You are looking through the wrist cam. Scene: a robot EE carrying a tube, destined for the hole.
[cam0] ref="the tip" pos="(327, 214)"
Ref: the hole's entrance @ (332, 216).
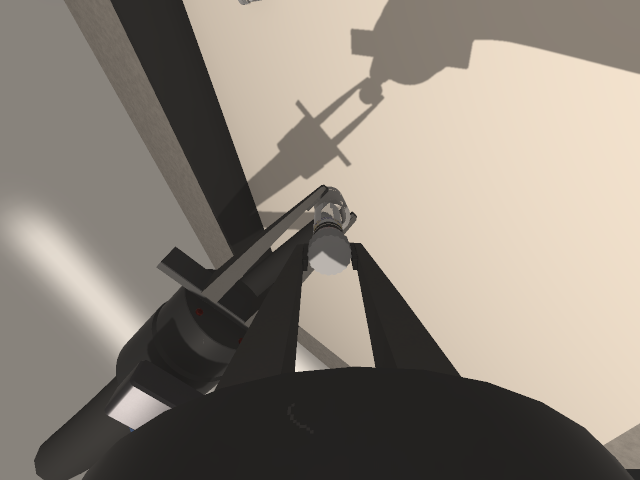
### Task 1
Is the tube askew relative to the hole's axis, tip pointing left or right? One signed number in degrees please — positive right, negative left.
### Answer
3
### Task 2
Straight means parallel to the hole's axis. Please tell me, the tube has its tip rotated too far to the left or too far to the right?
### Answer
Too far to the right.
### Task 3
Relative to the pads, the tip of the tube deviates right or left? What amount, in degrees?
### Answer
0 degrees
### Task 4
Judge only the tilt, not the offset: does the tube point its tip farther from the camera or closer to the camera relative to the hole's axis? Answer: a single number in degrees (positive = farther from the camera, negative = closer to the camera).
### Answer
0
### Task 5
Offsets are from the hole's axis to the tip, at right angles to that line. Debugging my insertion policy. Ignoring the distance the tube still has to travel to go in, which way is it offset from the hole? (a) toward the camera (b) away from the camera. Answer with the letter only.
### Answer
a
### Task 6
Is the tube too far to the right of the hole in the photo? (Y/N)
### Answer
N
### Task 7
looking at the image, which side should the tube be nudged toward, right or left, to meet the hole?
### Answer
right
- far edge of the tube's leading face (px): (329, 224)
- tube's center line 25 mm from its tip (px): (327, 229)
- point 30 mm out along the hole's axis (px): (337, 234)
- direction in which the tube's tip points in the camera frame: [-0.01, -0.38, 0.93]
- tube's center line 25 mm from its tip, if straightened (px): (330, 228)
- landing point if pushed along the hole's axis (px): (326, 212)
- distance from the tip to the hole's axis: 4.6 mm
